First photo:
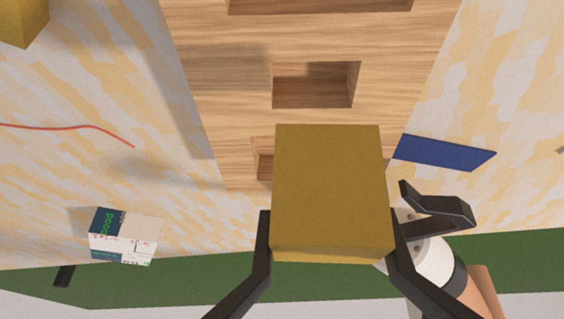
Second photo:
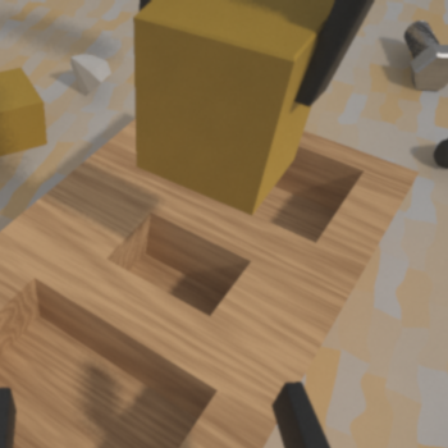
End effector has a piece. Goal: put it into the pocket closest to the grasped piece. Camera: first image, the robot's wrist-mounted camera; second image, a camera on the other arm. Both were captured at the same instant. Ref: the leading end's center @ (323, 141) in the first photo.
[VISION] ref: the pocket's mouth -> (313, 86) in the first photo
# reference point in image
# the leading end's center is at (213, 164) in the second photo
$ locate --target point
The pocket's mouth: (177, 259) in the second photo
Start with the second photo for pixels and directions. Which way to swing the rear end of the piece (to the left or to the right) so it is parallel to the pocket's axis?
right

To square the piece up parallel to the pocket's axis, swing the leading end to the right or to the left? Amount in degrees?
left, 4.1°

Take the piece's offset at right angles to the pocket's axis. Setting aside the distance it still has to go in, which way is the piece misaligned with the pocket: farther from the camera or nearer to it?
Farther

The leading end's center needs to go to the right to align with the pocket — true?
no

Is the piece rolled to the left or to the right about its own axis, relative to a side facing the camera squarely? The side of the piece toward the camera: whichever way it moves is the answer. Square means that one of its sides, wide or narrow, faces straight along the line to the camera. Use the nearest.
left

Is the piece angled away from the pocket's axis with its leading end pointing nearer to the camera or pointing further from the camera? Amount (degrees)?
further, 5.8°

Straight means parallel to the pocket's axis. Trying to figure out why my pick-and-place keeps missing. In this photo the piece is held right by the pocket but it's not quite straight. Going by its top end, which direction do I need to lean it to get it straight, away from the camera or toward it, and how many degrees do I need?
Away from the camera, 5.8°
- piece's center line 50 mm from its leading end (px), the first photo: (327, 253)
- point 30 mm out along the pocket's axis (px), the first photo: (315, 127)
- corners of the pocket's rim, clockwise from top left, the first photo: (268, 62), (361, 60), (351, 108), (272, 109)
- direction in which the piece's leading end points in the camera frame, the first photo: [0.04, -0.88, 0.48]
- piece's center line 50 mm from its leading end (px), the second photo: (237, 10)
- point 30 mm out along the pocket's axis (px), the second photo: (190, 203)
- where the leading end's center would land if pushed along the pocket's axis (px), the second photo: (191, 253)
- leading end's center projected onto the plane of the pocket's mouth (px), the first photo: (318, 77)
